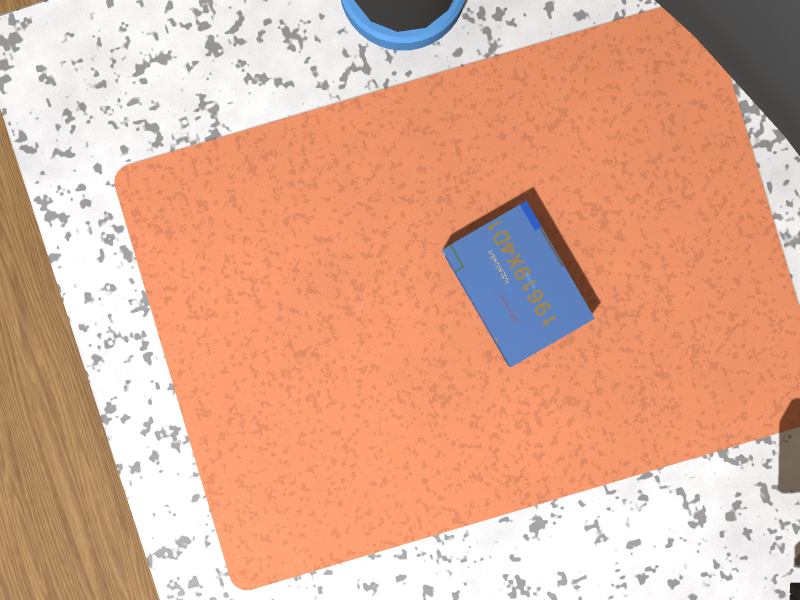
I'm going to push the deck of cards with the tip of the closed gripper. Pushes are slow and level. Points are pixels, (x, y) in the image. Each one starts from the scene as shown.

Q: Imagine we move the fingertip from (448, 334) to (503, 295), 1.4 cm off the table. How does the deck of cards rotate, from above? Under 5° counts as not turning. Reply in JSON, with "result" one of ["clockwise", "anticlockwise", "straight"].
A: {"result": "straight"}

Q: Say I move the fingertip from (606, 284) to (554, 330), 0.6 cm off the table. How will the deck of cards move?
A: It slides, and turns clockwise by about 30° (seen from above).

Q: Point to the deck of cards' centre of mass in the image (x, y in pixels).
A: (517, 284)
